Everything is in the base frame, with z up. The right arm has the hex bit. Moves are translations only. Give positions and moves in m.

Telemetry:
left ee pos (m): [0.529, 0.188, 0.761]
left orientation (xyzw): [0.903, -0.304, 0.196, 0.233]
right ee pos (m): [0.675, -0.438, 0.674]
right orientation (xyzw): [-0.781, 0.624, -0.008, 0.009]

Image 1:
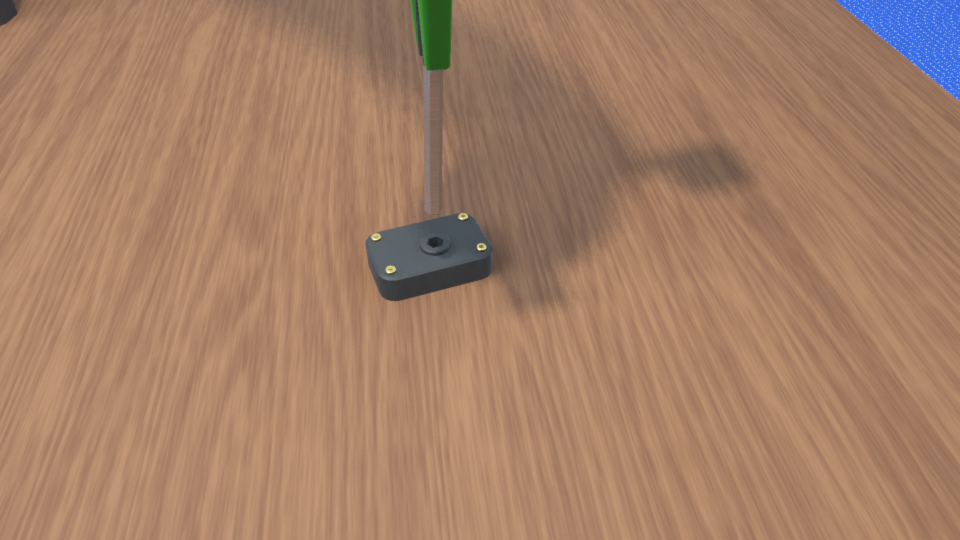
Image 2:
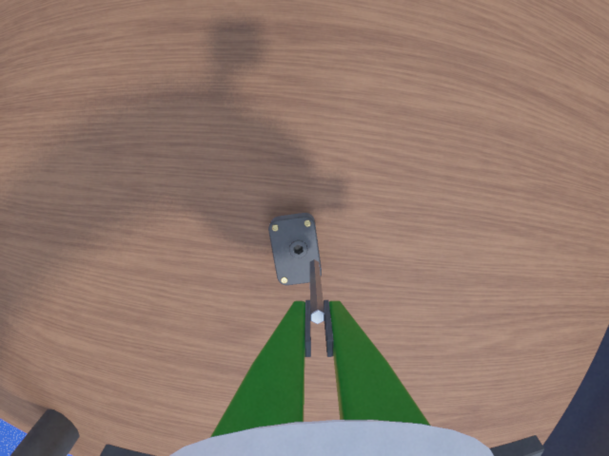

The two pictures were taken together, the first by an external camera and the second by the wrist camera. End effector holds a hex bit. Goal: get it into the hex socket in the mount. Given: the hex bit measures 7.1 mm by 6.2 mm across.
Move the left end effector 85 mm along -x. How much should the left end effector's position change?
[-0.085, 0.000, 0.000]
